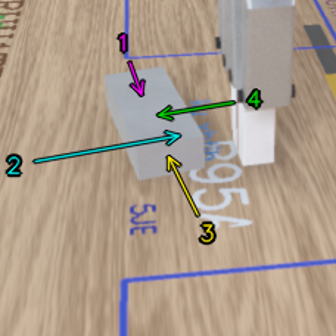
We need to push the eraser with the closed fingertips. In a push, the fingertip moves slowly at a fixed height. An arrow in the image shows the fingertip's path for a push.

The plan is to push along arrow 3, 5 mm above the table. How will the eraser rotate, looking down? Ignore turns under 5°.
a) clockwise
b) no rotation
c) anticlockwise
b
